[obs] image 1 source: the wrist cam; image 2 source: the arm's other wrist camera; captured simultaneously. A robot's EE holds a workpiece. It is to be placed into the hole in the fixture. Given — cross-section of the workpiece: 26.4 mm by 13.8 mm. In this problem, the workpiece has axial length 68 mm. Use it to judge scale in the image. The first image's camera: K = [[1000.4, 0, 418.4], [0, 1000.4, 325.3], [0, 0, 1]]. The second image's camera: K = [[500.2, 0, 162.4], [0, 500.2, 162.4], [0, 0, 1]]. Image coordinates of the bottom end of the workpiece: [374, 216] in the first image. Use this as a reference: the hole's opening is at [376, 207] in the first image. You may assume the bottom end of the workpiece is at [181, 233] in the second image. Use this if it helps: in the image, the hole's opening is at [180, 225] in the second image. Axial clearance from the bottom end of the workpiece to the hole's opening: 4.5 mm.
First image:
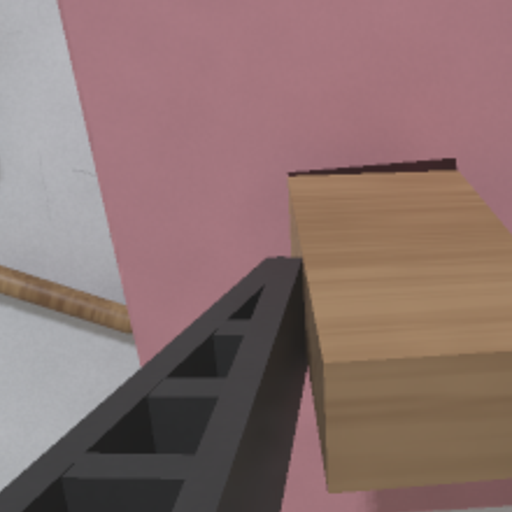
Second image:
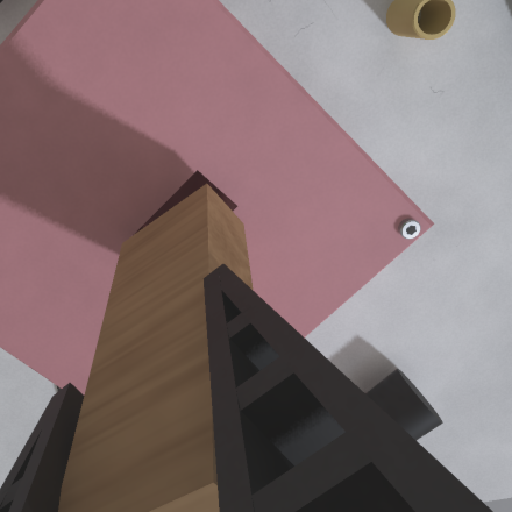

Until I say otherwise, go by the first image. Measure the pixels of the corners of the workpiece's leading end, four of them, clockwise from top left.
[287, 176], [458, 170], [456, 254], [291, 262]

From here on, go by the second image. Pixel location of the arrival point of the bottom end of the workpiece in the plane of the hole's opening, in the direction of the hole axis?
[179, 225]

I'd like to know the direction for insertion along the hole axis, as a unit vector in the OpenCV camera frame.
[-0.07, -0.30, 0.95]

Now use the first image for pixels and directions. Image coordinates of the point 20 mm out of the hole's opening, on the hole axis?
[367, 249]

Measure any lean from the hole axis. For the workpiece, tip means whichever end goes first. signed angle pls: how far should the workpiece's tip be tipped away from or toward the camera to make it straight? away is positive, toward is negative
-3°

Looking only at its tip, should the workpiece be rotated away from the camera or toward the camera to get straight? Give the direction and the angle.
Toward the camera, 3°

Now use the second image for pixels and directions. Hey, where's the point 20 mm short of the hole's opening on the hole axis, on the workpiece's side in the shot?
[189, 266]

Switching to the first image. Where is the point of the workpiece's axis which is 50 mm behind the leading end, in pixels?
[432, 345]

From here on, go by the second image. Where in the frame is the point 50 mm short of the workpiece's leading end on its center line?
[169, 420]

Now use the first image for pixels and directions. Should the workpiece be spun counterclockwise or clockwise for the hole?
Counterclockwise

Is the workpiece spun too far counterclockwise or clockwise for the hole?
Clockwise

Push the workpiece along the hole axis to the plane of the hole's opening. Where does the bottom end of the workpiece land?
[376, 208]

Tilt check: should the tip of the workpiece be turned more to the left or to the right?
right

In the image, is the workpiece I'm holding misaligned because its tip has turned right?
No

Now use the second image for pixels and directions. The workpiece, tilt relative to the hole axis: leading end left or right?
Right

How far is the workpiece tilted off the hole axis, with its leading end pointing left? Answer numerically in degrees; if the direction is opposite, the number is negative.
-9

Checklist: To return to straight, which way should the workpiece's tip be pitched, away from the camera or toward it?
The tip should be pitched 6° away from the camera.
